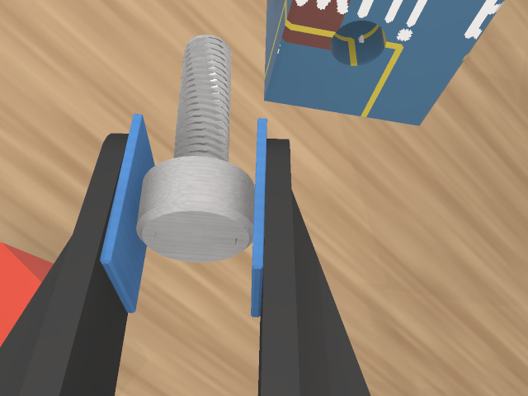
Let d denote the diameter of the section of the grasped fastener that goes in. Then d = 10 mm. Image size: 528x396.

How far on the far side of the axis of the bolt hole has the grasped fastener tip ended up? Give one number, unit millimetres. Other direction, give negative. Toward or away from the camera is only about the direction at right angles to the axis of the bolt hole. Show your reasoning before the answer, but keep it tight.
Leading end at (207, 52), bolt hole at (358, 44)
Gap along the axis ≈ 0.4 mm
Pushed straight in, it lands at (208, 51)
Its miss has a component of 5.4 px away from the camera
Scale that way ≈ 3.97 px/mm
Offset = 5.4 / 3.97 = 1.4 mm
=> 1.4
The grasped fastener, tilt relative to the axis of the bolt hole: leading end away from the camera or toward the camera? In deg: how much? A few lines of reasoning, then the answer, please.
Leading end at (207, 52)
30 mm back along its center line: (200, 168)
If it were straight, that would be at (193, 166)
The difference has a component of 2.4 px away from the camera
At about 3.63 px/mm, that's 2.4 / 3.63 = 0.7 mm
Its tail end leans asin(0.7 / 30) = 1° that way, so its leading end points toward the camera
=> Toward, 1°
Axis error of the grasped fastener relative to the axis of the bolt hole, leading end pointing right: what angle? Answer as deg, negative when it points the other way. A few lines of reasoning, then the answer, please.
Leading end at (207, 52)
30 mm back along its center line: (200, 168)
If it were straight, that would be at (193, 166)
The difference has a component of 6.8 px right
At about 5.69 px/mm, that's 6.8 / 5.69 = 1.2 mm
Its tail end leans asin(1.2 / 30) = 2° that way, so its leading end points left
=> -2
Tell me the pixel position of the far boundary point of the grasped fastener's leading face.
(210, 70)
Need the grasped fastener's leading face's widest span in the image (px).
46 px
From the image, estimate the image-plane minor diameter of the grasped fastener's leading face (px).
36 px
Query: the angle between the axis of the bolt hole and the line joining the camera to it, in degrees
39°
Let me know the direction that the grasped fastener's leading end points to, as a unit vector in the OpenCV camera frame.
[-0.01, -0.84, 0.55]
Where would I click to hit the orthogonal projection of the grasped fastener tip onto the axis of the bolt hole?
(358, 45)
